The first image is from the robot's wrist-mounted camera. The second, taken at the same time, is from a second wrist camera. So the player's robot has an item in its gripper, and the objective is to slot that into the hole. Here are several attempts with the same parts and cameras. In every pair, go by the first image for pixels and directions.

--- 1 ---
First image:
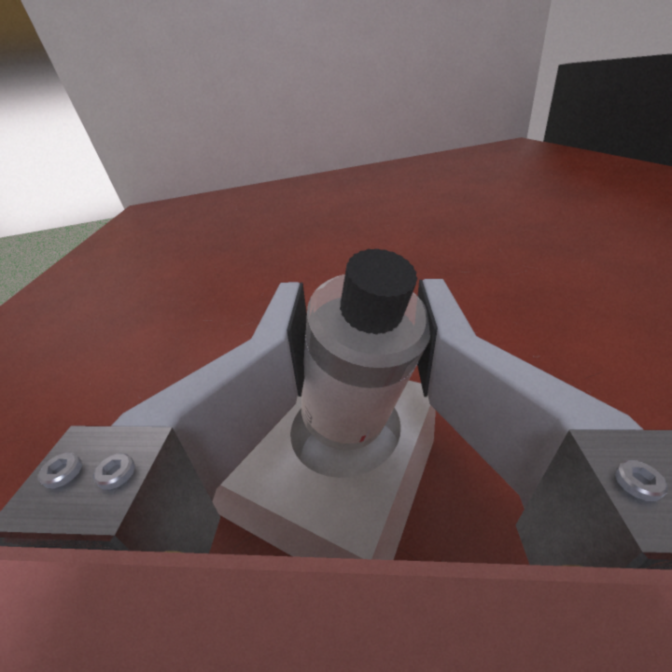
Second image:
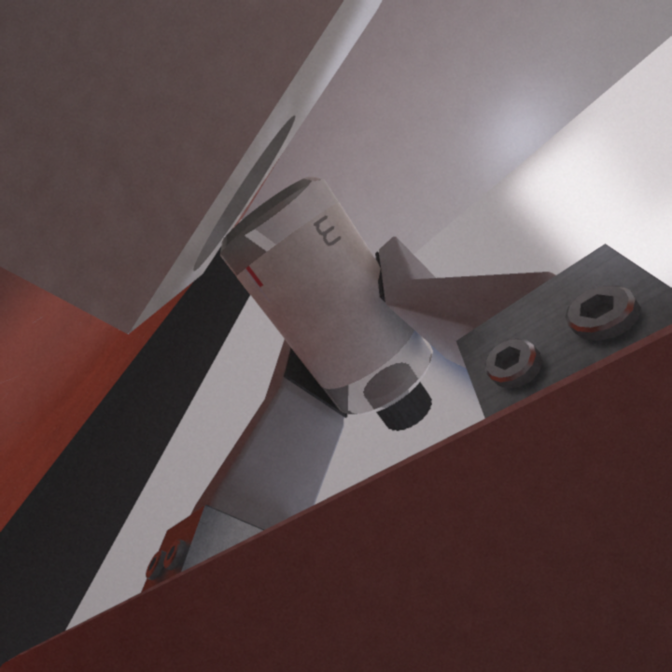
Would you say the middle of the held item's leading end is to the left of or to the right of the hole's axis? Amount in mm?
right, 0.5 mm
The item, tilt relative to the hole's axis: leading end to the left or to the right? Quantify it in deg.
left, 11.6°
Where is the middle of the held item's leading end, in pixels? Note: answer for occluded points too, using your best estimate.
[343, 410]
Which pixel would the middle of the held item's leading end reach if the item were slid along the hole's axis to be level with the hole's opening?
[345, 420]

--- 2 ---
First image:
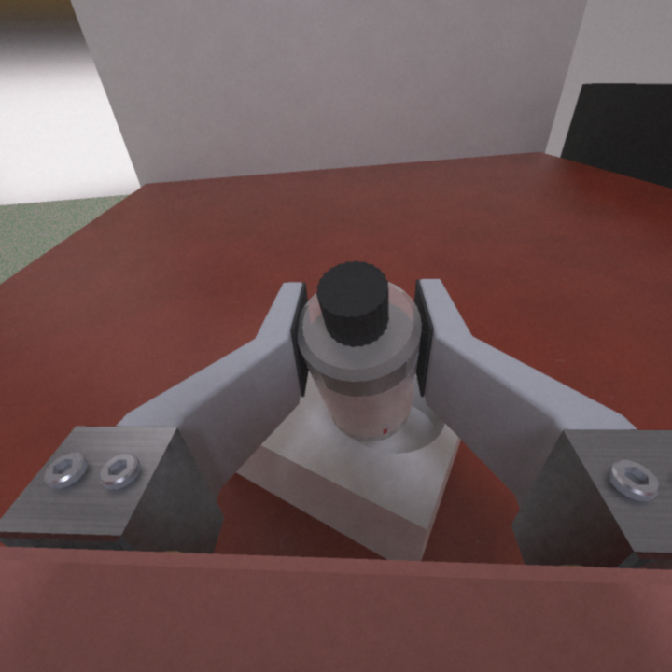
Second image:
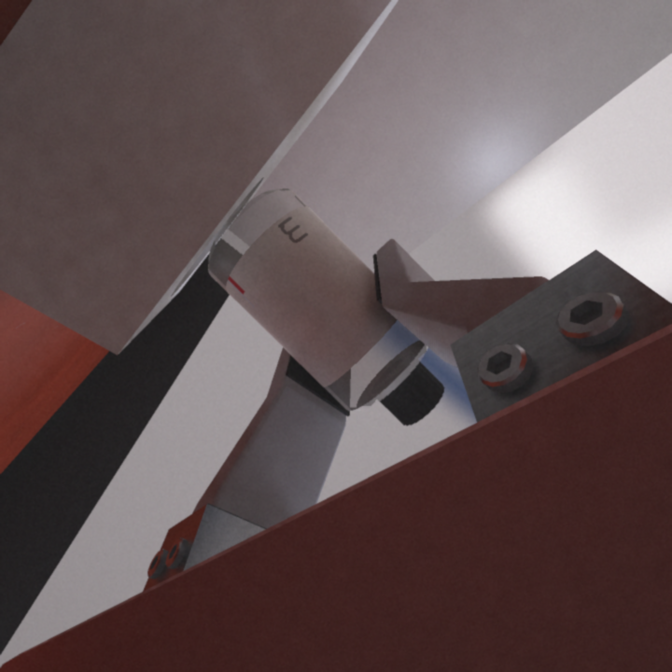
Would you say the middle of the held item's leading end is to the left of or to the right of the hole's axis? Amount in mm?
left, 8.3 mm
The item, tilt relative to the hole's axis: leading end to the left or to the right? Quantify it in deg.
right, 2.3°
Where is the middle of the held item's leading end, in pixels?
[369, 401]
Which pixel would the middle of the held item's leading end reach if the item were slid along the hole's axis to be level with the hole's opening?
[369, 410]
